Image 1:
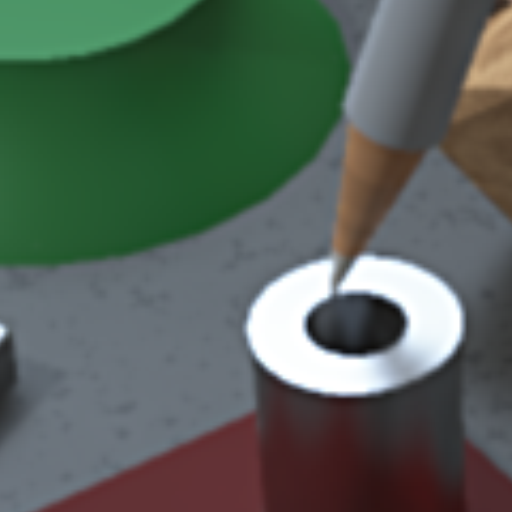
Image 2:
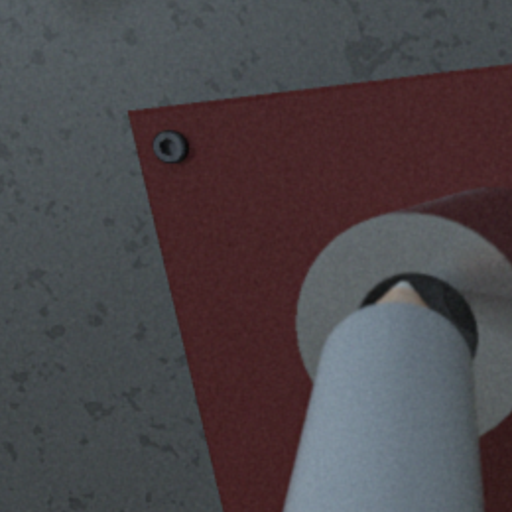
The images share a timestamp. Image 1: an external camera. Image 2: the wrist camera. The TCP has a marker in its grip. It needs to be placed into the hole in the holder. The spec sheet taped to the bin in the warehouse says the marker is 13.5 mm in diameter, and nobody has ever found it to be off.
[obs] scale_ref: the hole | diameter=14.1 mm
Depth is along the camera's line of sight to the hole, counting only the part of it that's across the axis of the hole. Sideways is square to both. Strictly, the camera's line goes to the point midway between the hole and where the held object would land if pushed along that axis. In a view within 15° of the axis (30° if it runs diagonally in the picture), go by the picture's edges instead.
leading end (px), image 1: (332, 291)
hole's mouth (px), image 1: (355, 323)
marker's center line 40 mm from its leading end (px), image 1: (420, 48)
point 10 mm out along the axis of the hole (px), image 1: (352, 263)
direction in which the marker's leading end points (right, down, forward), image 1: [-0.29, 0.75, 0.59]
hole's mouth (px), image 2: (416, 333)
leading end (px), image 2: (403, 287)
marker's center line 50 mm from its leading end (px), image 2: (390, 459)
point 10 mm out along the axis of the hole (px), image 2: (386, 351)
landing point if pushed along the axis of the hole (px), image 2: (409, 284)
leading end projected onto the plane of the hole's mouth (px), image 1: (332, 301)
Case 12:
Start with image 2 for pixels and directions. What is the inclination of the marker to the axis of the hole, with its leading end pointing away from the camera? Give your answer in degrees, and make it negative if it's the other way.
12
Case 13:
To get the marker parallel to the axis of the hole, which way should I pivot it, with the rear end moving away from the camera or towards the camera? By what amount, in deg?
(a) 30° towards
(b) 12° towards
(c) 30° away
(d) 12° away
d
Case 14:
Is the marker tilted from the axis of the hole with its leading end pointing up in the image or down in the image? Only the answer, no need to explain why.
up
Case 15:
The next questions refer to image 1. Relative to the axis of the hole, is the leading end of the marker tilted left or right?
left
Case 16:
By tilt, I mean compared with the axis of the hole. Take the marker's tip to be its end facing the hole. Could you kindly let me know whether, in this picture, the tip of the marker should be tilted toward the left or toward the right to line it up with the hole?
The tip should be tilted toward the right.
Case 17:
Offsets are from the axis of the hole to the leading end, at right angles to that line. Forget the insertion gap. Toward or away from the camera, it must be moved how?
Toward the camera
